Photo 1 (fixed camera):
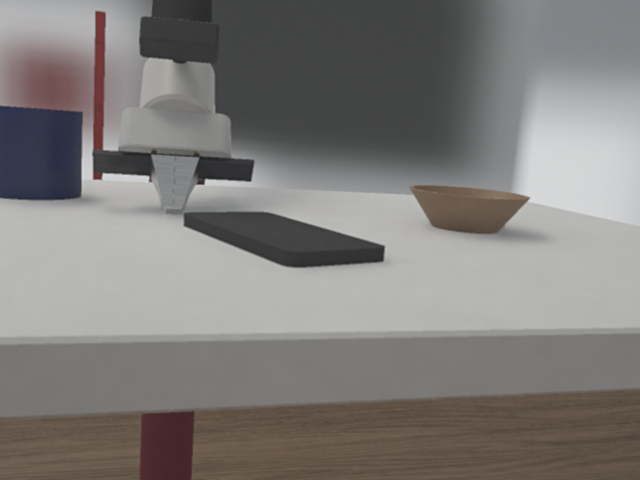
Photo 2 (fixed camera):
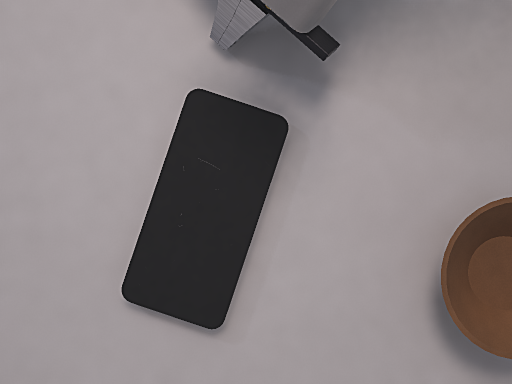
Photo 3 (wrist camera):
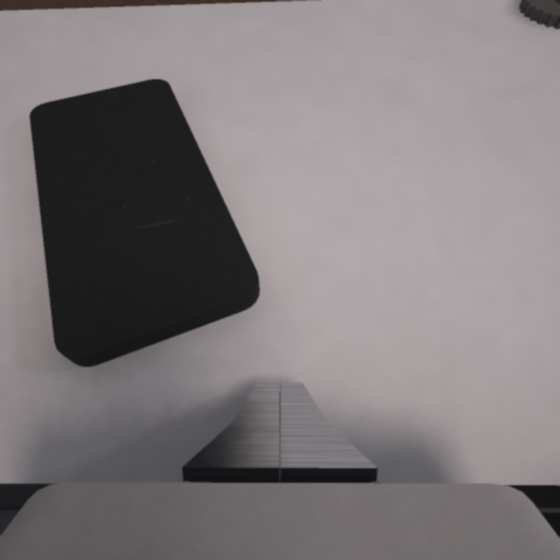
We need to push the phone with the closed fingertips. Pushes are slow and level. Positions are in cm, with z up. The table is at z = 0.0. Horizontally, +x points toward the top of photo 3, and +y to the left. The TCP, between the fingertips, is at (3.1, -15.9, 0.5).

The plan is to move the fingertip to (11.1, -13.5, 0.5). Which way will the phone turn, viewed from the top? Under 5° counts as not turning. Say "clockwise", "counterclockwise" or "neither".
counterclockwise

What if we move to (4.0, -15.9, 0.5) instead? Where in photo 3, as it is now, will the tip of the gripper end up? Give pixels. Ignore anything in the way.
(280, 363)
